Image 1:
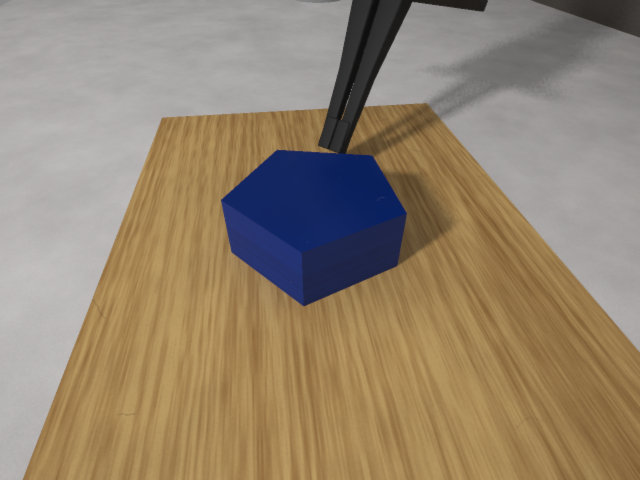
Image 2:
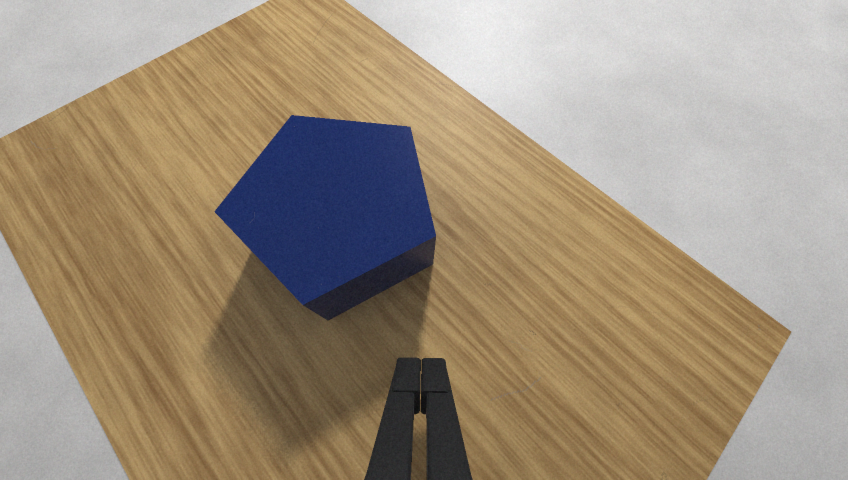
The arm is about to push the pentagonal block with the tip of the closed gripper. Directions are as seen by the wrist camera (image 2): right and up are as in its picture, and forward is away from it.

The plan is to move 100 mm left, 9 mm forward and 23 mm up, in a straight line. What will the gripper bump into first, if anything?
Nothing

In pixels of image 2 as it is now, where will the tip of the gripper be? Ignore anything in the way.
[162, 299]

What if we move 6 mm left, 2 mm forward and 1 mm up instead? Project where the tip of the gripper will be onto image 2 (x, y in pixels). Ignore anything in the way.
[404, 362]

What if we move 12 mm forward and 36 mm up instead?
[421, 265]
